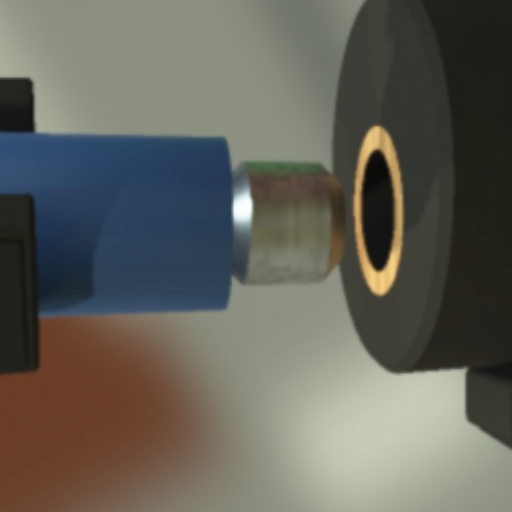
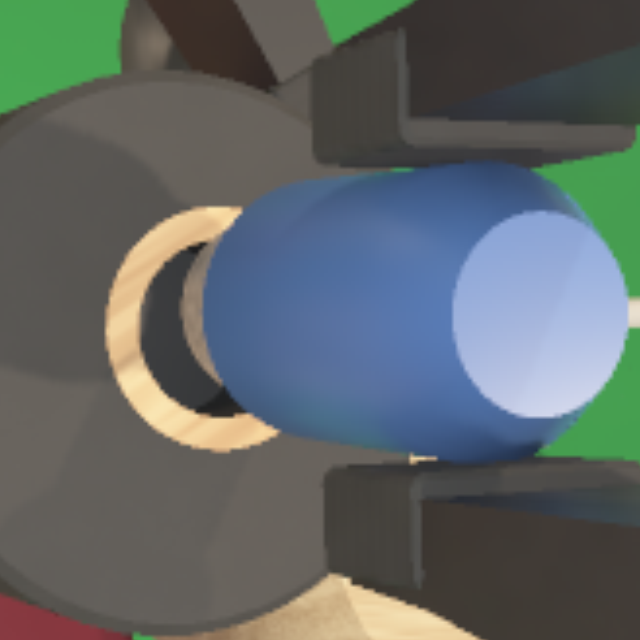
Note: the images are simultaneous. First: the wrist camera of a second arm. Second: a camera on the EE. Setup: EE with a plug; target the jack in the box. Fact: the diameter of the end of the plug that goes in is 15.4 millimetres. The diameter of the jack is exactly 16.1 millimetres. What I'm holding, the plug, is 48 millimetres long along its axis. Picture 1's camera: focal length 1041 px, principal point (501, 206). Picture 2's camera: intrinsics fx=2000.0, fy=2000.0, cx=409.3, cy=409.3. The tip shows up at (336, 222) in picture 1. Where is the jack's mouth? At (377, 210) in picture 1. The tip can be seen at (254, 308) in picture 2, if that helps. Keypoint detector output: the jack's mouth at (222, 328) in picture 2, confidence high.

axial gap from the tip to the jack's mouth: 6 mm
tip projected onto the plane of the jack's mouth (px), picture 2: (228, 309)
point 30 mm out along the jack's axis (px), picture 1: (134, 214)
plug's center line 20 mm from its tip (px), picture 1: (172, 223)

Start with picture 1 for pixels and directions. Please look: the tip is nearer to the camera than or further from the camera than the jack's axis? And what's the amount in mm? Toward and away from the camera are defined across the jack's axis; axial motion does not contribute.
1 mm nearer

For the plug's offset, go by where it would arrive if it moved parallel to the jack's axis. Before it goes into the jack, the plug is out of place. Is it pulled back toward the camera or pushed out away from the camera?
Pulled back
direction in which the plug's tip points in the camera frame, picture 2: [-0.47, -0.05, 0.88]
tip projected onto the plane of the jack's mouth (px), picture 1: (379, 221)

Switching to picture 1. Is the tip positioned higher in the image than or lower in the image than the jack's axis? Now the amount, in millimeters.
1 mm lower

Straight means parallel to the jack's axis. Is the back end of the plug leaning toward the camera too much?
No

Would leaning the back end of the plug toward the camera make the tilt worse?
No
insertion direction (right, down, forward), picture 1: [0.92, -0.02, 0.39]
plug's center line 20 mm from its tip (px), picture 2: (355, 310)
